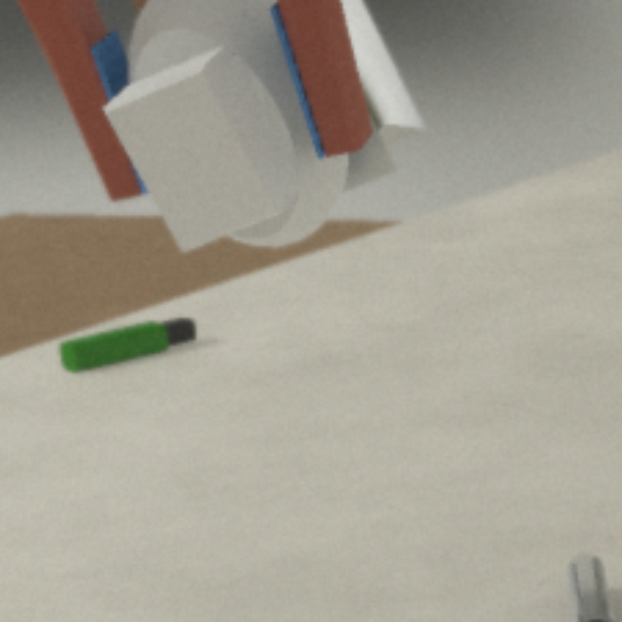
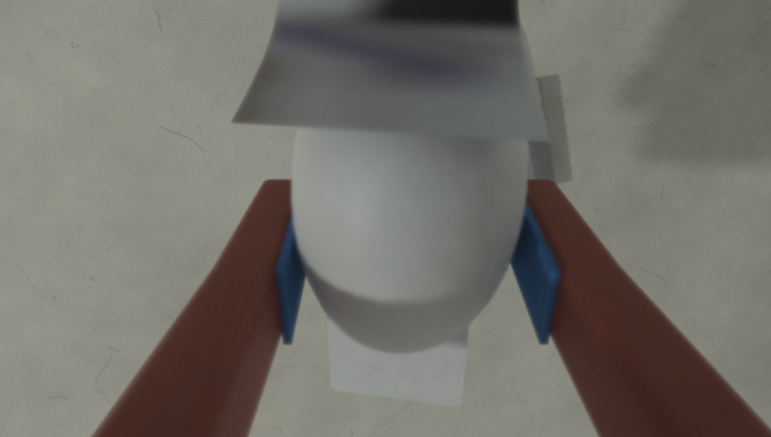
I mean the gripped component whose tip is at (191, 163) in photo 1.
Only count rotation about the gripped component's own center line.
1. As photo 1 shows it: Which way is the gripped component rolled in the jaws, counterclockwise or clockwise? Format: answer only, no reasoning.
Counterclockwise
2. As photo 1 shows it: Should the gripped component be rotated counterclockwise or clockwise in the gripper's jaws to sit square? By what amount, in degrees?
10 degrees clockwise
